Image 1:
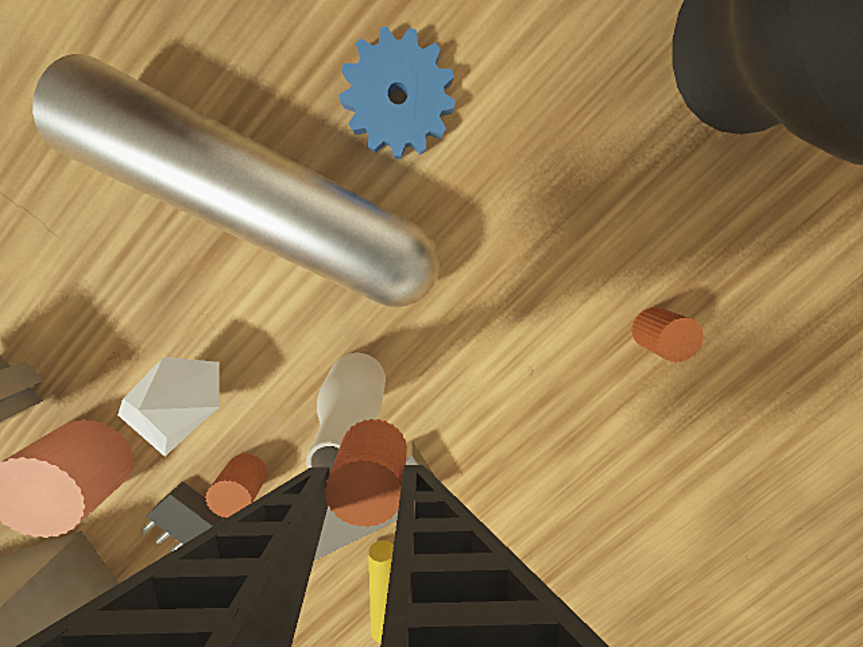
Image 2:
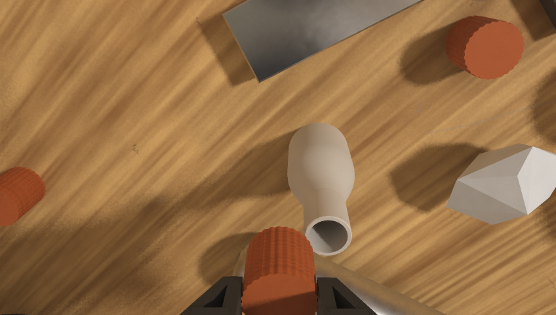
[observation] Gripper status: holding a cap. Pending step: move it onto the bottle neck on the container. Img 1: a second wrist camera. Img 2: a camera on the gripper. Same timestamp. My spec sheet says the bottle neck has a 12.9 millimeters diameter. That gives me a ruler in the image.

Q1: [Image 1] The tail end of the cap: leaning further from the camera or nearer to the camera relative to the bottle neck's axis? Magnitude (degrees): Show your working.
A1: If it were straight, the cap would be seen about 33° from end-on
It's seen about 34° from end-on
Its tail end leans 34 - 33 = 1° further from the camera, so its leading end points nearer to the camera
Answer: Further, 1°
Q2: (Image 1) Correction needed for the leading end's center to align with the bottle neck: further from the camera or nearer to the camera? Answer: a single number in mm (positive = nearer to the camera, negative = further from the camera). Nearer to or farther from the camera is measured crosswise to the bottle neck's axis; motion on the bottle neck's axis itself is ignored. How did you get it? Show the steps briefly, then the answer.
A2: Image 1: leading end at (374, 448), bottle neck at (329, 462)
Image 2: leading end at (280, 253), bottle neck at (327, 236)
Let g be the gap along the axis, d the offset away from image 1's camera, and s the offset to the right in image 1
s ≈ 10.9 mm
In image 1 it looks -6.4 mm out along the axis: 0.59 g + 0.8 d - 0.06 s = -6.4
In image 2 it looks 3.3 mm out along the axis: 0.58 g - 0.74 d - 0.34 s = 3.3
Solving: g = 1.5 mm, d = -8.3 mm
Answer: -8.3
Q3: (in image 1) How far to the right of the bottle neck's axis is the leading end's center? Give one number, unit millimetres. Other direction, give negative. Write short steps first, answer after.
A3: Leading end at (374, 448), bottle neck at (329, 462)
Gap along the axis ≈ 1.5 mm
Pushed straight on, it lands at (374, 445)
Its miss has a component of 39.6 px to the right
Scale that way ≈ 3.64 px/mm
Offset = 39.6 / 3.64 = 10.9 mm
Answer: 10.9
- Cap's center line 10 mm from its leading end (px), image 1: (369, 471)
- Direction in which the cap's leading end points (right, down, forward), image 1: [-0.01, -0.26, 0.96]
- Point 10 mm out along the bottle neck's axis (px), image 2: (330, 261)
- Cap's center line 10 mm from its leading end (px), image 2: (279, 279)
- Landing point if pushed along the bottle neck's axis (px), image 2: (280, 250)
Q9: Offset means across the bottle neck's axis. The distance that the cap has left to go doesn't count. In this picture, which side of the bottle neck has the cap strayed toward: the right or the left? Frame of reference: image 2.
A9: It has strayed toward the left.
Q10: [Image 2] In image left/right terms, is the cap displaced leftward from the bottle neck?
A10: Yes
